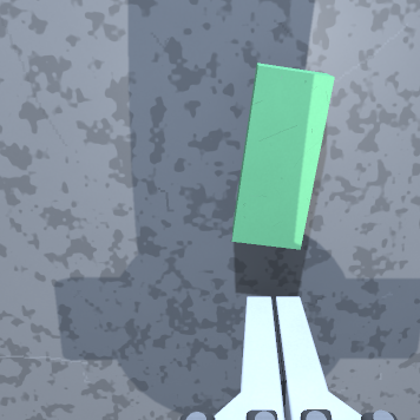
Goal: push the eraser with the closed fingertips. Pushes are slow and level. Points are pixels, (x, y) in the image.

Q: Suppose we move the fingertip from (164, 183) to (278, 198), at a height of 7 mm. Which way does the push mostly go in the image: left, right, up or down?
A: right

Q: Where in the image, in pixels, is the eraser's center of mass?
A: (278, 157)

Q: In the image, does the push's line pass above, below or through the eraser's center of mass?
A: Below it

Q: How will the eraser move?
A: It slides, and turns counterclockwise by about 40° (seen from above).
